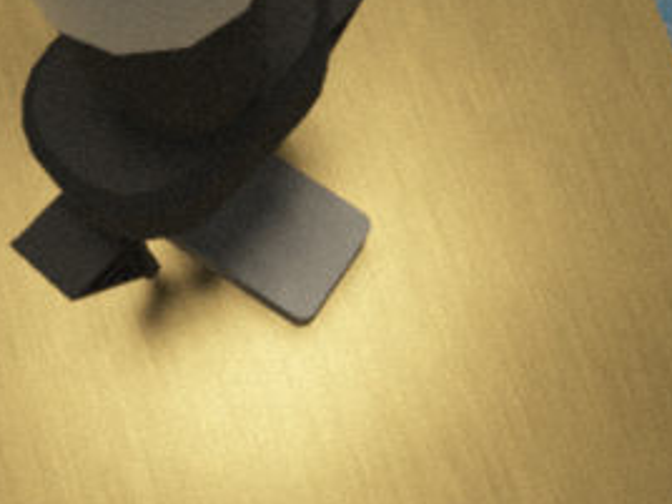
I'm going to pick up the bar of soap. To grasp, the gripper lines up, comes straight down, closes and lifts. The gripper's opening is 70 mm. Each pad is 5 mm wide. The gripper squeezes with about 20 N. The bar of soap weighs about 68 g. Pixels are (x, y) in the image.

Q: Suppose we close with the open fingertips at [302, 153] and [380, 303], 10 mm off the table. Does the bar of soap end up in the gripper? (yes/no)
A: no
